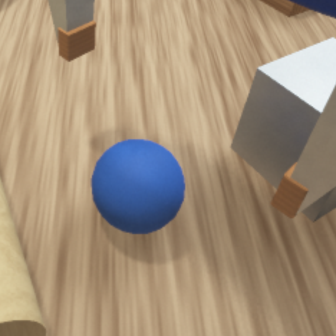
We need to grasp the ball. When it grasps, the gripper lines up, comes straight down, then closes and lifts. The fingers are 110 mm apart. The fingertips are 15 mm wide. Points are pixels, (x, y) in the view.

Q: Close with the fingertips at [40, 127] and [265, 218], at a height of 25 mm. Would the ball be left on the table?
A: No.
